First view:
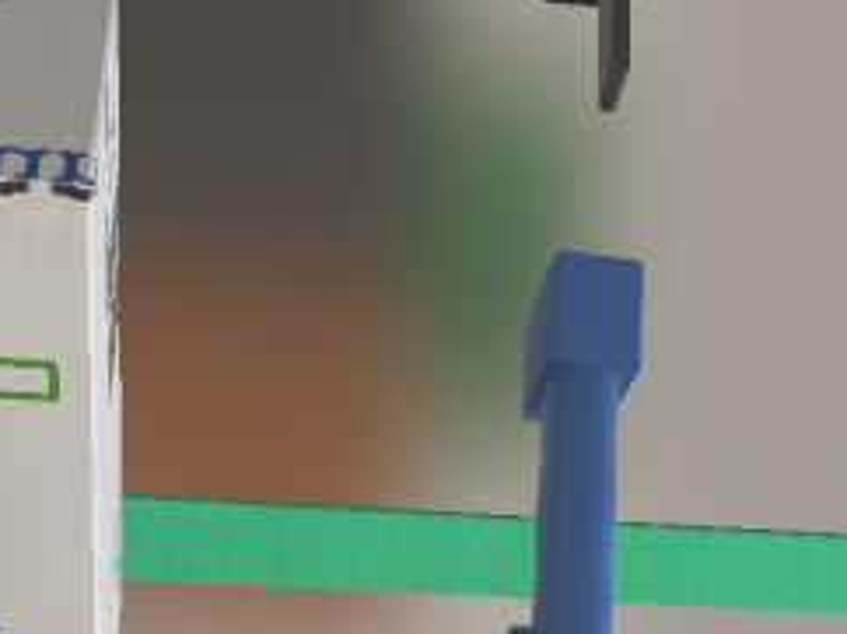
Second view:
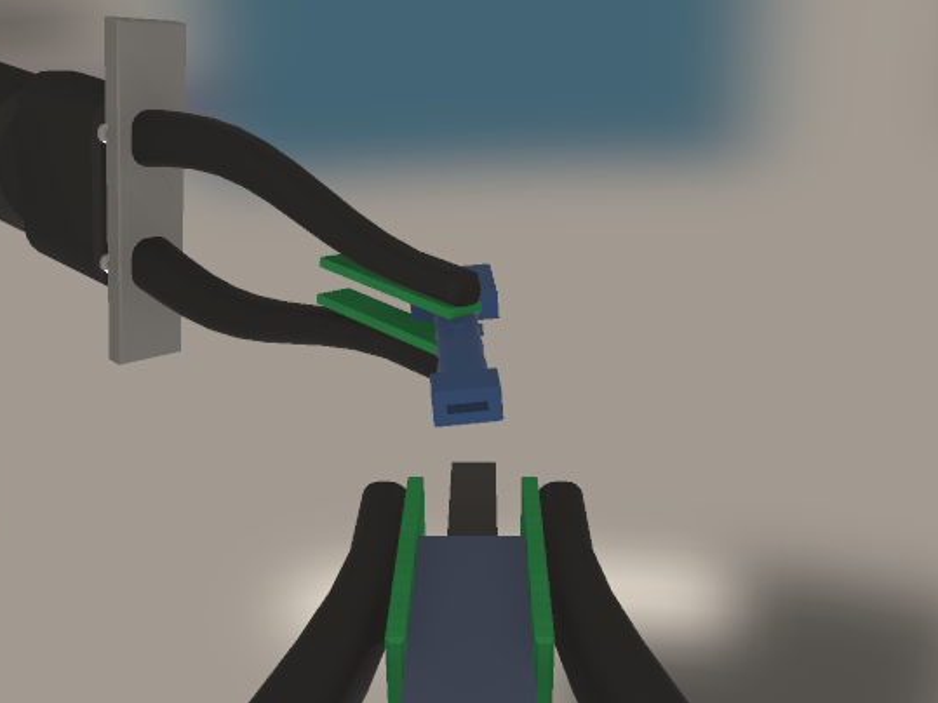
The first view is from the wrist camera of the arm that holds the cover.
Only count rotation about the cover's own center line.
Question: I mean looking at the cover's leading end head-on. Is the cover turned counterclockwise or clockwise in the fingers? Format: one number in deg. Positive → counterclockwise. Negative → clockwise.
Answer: +12.6

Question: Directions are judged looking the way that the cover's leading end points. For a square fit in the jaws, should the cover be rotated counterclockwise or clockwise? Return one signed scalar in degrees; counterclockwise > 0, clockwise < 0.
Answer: +12.6

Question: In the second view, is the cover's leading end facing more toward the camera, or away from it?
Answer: toward
